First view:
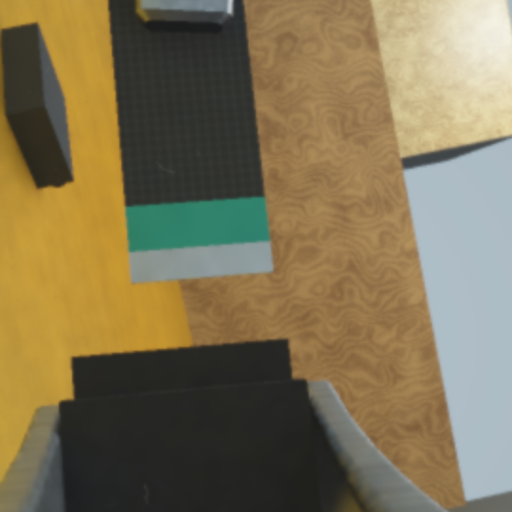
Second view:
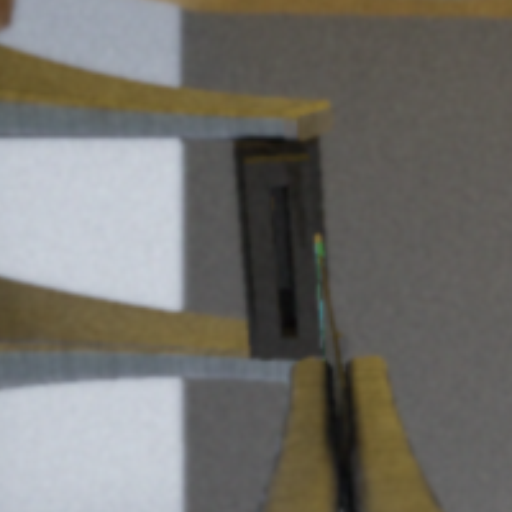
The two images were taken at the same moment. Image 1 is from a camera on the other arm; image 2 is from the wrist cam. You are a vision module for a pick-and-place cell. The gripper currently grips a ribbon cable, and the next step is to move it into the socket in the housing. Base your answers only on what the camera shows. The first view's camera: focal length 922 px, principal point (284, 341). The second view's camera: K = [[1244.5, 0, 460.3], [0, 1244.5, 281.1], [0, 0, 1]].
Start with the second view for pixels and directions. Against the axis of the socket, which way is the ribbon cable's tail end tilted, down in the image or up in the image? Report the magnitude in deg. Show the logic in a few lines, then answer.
Tip at (322, 309)
50 mm back along its center line: (348, 481)
If it were straight, that would be at (336, 485)
The difference has a component of 3.3 px up in the image
At about 11.63 px/mm, that's 3.3 / 11.63 = 0.3 mm
Its tail end leans asin(0.3 / 50) = 0° that way
Answer: 0 degrees
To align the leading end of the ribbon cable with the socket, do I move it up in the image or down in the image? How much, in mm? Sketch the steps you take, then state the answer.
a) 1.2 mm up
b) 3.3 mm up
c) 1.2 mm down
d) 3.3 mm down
Tip at (322, 309), socket at (284, 262)
Gap along the axis ≈ 9.9 mm
Pushed straight in, it lands at (320, 287)
Its miss has a component of 25.9 px down in the image
Scale that way ≈ 7.74 px/mm
Offset = 25.9 / 7.74 = 3.3 mm
Answer: b
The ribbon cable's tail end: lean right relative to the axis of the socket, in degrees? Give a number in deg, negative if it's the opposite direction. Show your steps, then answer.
Tip at (322, 309)
50 mm back along its center line: (348, 481)
If it were straight, that would be at (336, 485)
The difference has a component of 11.8 px right
At about 12.65 px/mm, that's 11.8 / 12.65 = 0.9 mm
Its tail end leans asin(0.9 / 50) = 1° that way, so its tip points left
Answer: 1
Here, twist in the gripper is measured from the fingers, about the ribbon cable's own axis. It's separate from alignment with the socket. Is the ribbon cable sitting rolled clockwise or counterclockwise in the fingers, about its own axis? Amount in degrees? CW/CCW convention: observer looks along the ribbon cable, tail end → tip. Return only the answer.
0 degrees
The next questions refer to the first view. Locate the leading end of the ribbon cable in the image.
(202, 277)
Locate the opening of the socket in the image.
(181, 352)
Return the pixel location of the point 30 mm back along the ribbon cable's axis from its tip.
(181, 58)
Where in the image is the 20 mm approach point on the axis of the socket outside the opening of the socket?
(167, 192)
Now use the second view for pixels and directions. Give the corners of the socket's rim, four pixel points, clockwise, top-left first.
(270, 186), (286, 185), (297, 336), (281, 337)
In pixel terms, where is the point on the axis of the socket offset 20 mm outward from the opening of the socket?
(282, 307)
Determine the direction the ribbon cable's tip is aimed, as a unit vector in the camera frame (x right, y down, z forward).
[-0.15, -0.25, 0.96]
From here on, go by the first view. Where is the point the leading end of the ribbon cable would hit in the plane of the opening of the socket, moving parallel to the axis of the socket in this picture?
(209, 354)
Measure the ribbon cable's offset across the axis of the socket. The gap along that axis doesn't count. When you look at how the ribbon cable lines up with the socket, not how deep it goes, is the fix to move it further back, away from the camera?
No
